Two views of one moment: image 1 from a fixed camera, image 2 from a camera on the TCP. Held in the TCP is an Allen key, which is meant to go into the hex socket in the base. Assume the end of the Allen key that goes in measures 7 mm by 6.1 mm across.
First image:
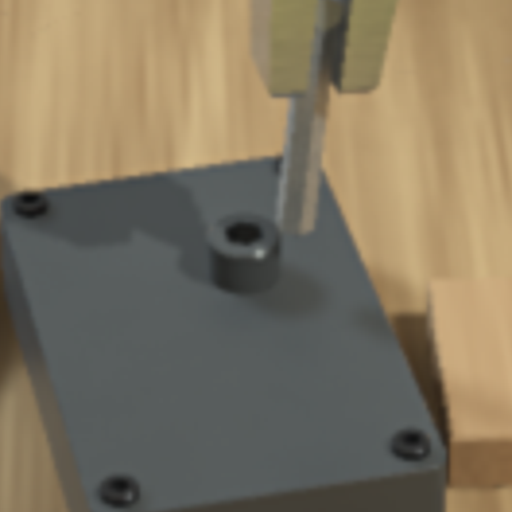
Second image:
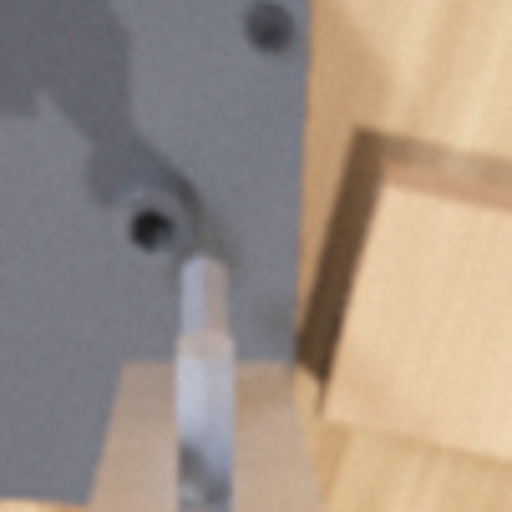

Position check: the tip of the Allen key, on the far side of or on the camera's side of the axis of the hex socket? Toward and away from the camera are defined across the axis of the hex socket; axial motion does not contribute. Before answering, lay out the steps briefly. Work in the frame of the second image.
The second image: tip at (203, 274), hex socket at (151, 231)
The first image: tip at (294, 226), hex socket at (243, 233)
Let g be the gap along the axis, d the offset away from the second image's camera, and s the offset to the right in the second image
s ≈ 9.0 mm
In the second image it looks 3.7 mm out along the axis: 0.47 g + 0.88 d - 0.04 s = 3.7
In the first image it looks 1.1 mm out along the axis: 0.81 g - 0.59 d = 1.1
Solving: g = 3.4 mm, d = 2.8 mm
Answer: Far side
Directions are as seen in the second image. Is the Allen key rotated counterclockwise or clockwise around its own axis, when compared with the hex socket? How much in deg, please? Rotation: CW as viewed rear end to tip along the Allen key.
Unclear from this view: probably between 24° clockwise and 5° counterclockwise. A closer look or another angle would help.
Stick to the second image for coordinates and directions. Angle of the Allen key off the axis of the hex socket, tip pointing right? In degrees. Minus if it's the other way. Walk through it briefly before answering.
Tip at (203, 274)
30 mm back along its center line: (205, 388)
If it were straight, that would be at (179, 387)
The difference has a component of 25.0 px right
At about 7.9 px/mm, that's 25.0 / 7.9 = 3.2 mm
Its rear end leans asin(3.2 / 30) = 6° that way, so its tip points left
Answer: -6
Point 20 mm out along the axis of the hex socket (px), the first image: (242, 139)
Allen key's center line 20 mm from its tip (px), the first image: (305, 130)
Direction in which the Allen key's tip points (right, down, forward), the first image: [-0.07, 0.89, 0.44]
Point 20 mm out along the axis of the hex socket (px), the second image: (131, 298)
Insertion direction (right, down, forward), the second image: [0.11, -0.52, 0.85]
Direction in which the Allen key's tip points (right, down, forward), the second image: [0.00, -0.53, 0.85]
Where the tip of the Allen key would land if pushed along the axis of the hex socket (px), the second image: (206, 263)
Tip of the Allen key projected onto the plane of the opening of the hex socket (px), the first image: (294, 242)
